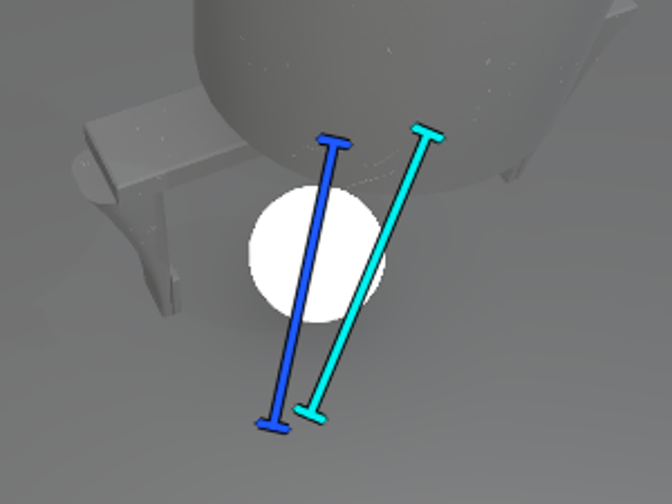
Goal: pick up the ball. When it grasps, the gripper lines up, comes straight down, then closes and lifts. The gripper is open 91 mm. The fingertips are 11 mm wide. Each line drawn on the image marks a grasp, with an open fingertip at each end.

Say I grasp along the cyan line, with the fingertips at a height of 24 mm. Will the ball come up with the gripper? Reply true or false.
false
